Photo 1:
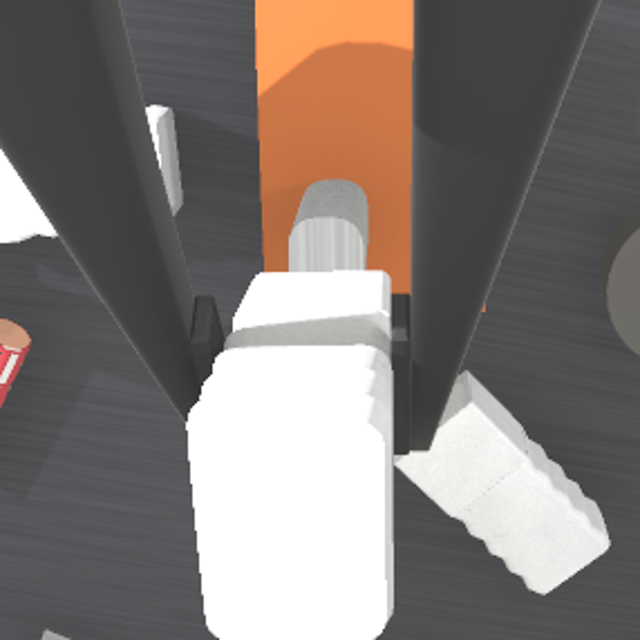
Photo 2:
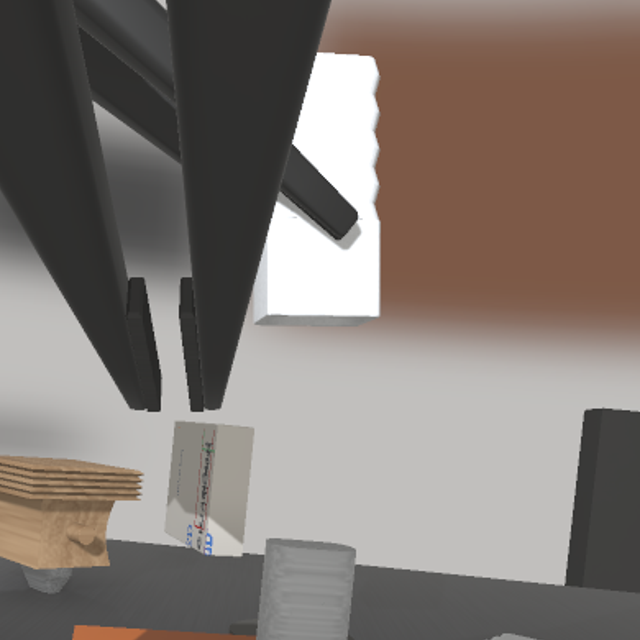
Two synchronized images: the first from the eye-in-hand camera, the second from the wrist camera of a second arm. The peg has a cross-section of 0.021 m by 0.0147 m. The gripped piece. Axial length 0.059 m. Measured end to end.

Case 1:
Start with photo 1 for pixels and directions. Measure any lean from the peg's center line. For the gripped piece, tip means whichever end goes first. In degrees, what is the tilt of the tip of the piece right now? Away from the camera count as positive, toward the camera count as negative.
+6°
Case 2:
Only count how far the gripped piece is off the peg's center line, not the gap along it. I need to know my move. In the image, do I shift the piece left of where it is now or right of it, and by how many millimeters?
Left of it, 2 mm
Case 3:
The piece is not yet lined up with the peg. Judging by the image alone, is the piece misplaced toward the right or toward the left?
Toward the right
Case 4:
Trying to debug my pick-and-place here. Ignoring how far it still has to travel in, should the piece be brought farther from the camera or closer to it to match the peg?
Farther
